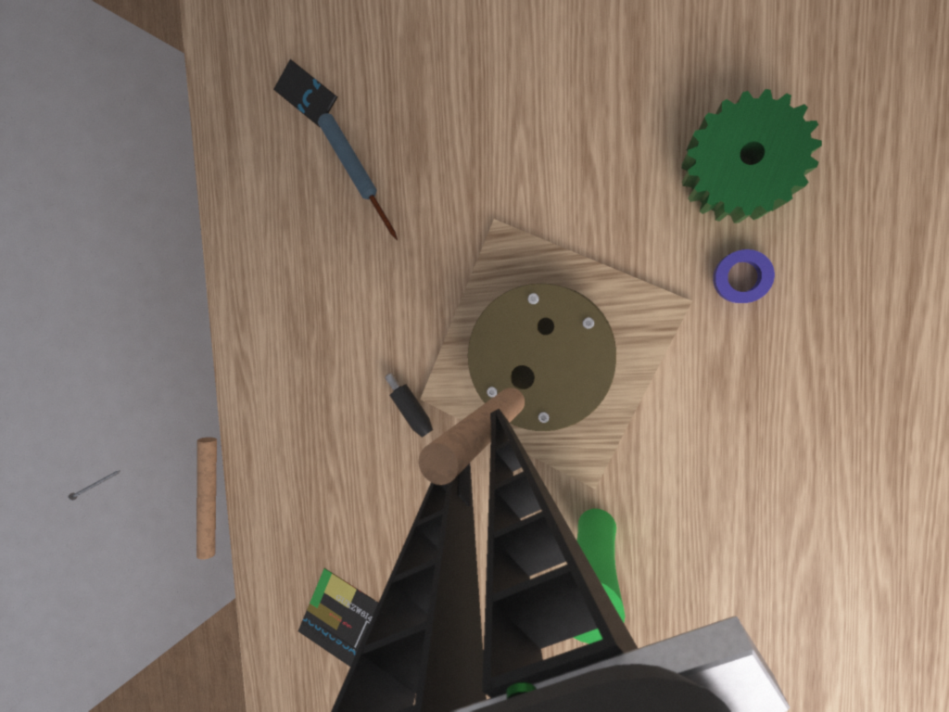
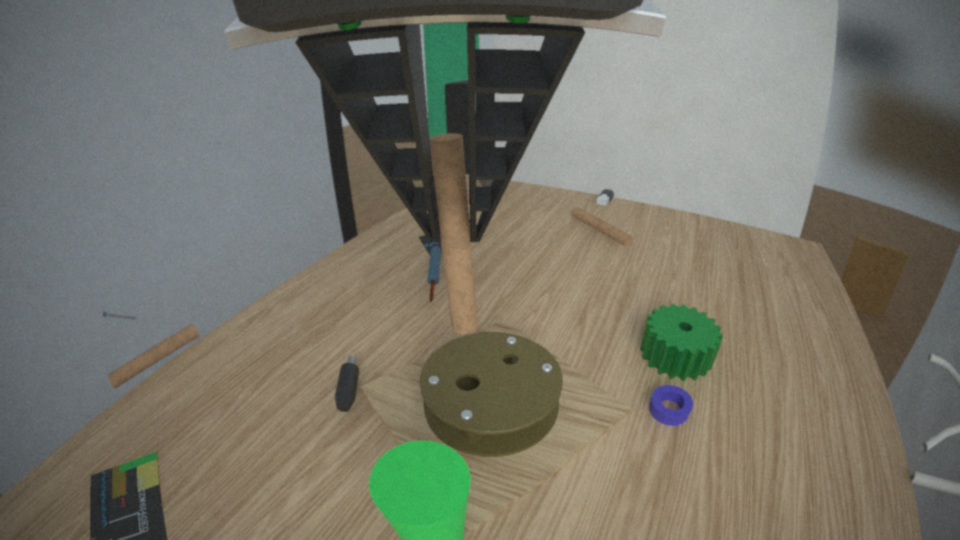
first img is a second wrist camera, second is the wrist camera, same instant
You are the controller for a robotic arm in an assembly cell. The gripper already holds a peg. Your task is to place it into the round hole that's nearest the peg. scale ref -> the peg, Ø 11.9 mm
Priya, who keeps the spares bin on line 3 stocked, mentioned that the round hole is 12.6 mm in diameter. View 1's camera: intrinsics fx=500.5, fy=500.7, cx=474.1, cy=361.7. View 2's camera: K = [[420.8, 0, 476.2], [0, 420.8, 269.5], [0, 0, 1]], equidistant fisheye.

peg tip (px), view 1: (511, 401)
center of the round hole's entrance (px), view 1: (522, 377)
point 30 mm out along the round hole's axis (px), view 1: (510, 386)
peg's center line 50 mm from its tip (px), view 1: (475, 431)
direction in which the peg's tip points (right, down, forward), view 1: [0.31, -0.13, 0.94]
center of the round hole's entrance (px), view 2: (467, 382)
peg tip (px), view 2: (464, 325)
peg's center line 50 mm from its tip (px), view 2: (454, 222)
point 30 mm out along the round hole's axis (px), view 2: (465, 337)
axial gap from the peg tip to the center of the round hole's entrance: 41 mm
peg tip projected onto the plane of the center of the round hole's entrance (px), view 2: (468, 389)
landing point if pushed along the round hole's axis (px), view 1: (527, 386)

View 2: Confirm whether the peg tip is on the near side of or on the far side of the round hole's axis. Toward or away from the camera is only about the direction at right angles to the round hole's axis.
near side

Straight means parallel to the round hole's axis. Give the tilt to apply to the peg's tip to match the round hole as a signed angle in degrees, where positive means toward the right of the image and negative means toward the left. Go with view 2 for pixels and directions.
-2°

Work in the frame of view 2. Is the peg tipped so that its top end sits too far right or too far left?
left

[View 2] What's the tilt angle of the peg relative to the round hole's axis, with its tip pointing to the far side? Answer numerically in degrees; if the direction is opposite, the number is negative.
0

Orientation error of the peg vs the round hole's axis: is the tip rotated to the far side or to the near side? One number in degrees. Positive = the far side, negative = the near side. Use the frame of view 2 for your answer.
0

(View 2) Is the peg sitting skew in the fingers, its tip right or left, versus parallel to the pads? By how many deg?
right, 4°

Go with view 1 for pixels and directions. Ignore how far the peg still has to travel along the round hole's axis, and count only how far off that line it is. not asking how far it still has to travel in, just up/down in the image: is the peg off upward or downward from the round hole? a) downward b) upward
a

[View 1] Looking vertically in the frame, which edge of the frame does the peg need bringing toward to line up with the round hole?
The top edge
